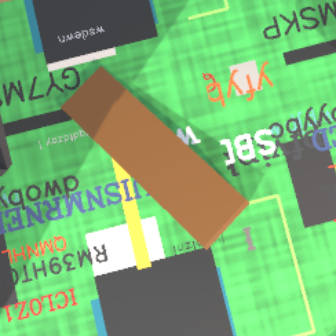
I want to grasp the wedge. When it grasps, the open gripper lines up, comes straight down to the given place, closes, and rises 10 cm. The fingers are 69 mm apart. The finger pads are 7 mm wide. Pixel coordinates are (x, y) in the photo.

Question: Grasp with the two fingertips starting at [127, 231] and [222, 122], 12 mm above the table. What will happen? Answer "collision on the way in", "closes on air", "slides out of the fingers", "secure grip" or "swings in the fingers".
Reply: secure grip
